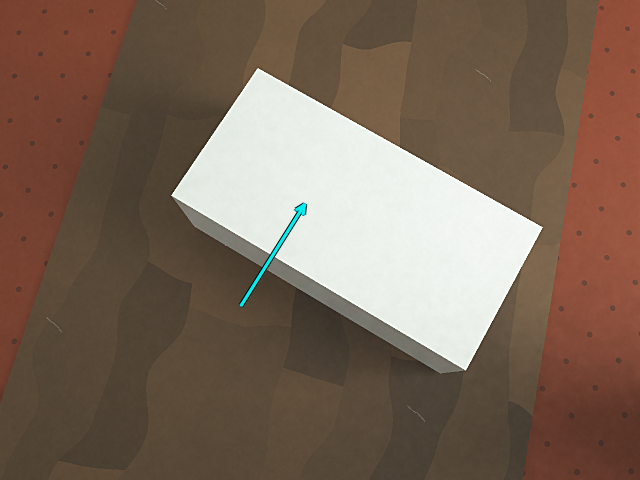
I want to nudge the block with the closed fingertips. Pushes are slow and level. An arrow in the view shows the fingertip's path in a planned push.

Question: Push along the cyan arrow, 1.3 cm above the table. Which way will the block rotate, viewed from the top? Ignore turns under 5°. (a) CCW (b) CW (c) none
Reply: b
